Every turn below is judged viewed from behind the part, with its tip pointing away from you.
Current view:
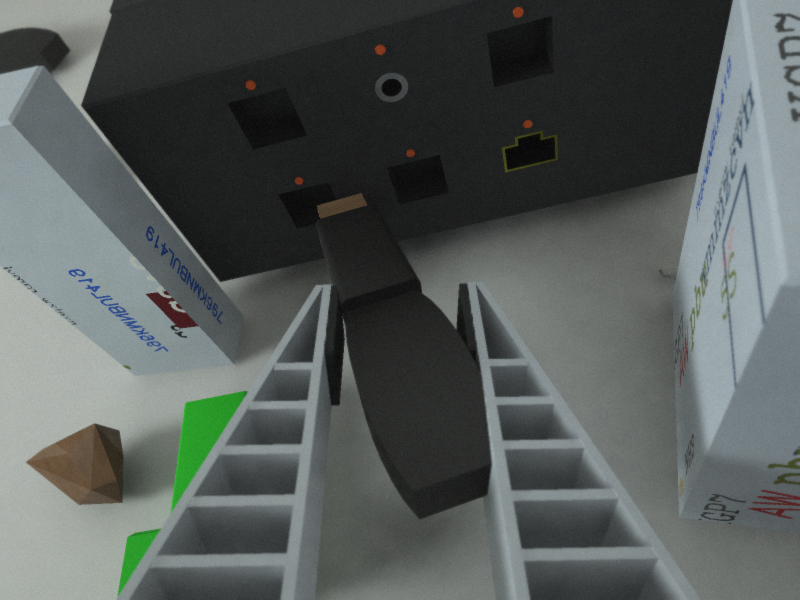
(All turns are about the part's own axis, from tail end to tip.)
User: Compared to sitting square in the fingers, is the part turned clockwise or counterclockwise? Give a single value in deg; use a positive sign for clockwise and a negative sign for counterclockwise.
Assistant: -7
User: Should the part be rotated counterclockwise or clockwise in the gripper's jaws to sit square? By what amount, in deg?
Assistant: 7° clockwise
